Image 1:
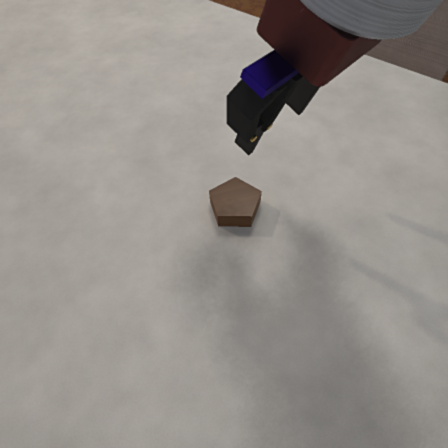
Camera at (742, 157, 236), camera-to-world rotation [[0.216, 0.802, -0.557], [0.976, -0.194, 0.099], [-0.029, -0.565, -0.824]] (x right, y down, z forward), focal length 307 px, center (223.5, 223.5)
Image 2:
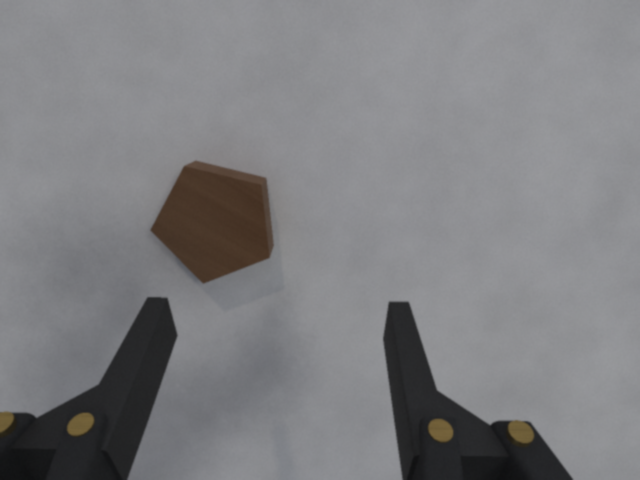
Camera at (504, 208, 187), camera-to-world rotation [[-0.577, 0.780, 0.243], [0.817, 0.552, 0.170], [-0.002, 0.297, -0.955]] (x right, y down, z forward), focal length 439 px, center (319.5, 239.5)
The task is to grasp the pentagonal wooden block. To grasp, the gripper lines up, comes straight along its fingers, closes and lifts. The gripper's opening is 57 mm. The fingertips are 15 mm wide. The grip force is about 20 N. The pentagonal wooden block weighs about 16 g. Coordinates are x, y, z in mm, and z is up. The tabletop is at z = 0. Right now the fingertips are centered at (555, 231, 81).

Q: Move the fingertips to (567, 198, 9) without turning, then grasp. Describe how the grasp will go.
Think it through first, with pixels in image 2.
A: Open fingertips: (145, 217) and (282, 220)
Their height above the table: 9 mm
Way in: clear.
The fingers overlap it by 11 mm from their tips.
Width at the pads: 47 mm
Once gripped, the pads press on it head-on.
Weight: about 16 g
Center of mass: (218, 220)
The pads can hold that.
Answer: It's held firmly, and lifts cleanly.

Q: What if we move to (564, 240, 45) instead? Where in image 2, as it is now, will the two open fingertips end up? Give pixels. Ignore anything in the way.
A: (215, 301) and (376, 303)

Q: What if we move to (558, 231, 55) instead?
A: (195, 285) and (370, 288)

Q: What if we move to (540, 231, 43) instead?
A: (230, 232) and (396, 235)
